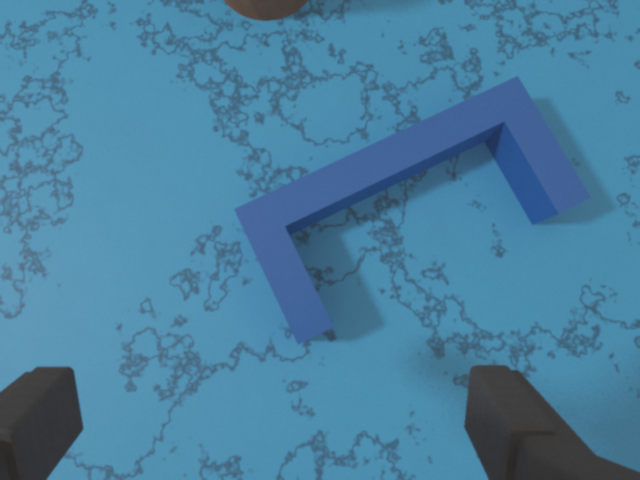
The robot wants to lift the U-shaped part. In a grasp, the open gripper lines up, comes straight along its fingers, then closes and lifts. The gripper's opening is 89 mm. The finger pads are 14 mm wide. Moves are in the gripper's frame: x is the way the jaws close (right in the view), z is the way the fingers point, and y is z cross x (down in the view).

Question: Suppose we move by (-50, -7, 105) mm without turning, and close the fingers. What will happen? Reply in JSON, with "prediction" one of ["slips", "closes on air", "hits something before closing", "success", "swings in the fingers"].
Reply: {"prediction": "hits something before closing"}

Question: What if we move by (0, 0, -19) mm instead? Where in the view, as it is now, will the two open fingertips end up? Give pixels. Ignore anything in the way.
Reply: (30, 458) and (497, 456)

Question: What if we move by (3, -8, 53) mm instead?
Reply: (164, 283) and (426, 282)

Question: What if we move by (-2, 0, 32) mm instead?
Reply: (128, 332) and (426, 332)

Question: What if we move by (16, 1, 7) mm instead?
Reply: (160, 386) and (522, 385)

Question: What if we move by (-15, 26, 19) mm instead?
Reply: (75, 435) and (386, 434)

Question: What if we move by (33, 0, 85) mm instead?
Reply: (265, 272) and (480, 272)
